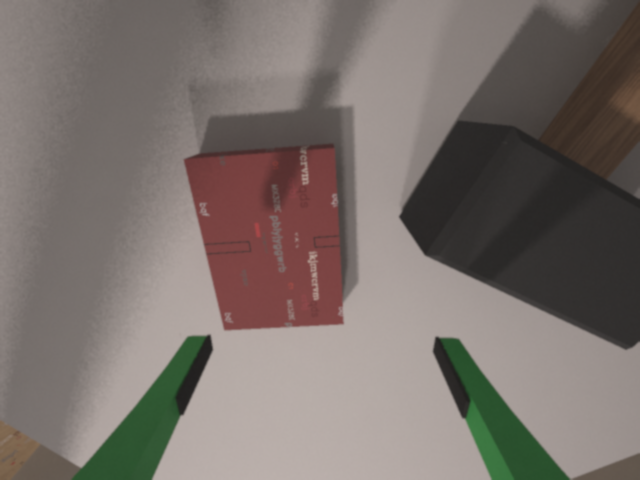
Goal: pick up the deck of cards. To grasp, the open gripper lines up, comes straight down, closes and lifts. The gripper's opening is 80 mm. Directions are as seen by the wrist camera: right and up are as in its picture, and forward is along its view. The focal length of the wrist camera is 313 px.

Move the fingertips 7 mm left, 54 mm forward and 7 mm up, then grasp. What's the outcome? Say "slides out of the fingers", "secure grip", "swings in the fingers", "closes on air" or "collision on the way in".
collision on the way in
